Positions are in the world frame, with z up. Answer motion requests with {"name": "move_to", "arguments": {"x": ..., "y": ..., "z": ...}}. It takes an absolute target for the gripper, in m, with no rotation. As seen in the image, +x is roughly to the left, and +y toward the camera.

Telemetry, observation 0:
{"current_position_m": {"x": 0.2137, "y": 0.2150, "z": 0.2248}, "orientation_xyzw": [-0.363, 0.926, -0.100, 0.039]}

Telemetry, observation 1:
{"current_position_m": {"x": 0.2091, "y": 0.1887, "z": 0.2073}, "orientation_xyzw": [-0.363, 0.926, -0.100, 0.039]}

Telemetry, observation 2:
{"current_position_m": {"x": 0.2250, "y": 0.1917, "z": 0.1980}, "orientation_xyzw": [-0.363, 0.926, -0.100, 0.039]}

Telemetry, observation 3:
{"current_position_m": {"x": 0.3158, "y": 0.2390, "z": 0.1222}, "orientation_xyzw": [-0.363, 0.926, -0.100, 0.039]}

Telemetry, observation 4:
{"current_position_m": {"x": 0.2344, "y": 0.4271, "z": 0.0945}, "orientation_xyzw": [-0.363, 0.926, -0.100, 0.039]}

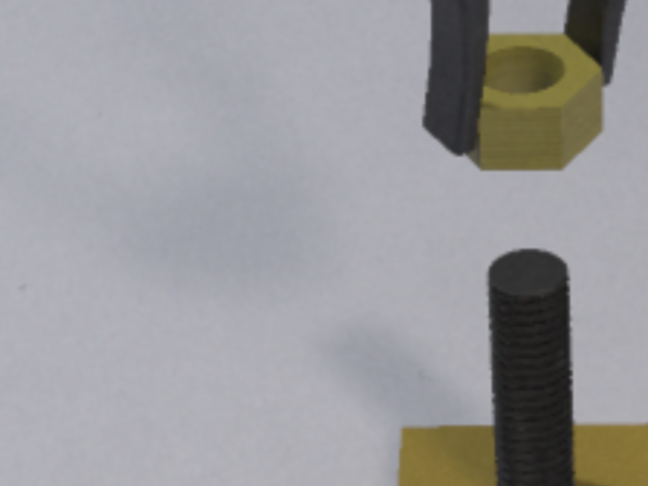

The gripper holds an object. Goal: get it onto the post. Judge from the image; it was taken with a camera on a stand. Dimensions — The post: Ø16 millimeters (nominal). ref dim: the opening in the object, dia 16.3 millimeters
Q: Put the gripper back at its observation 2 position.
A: {"name": "move_to", "arguments": {"x": 0.2250, "y": 0.1917, "z": 0.1980}}
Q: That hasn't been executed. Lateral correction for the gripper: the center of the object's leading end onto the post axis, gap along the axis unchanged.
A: {"name": "move_to", "arguments": {"x": 0.2344, "y": 0.4270, "z": 0.0945}}
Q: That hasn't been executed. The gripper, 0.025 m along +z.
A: {"name": "move_to", "arguments": {"x": 0.2344, "y": 0.4271, "z": 0.1195}}
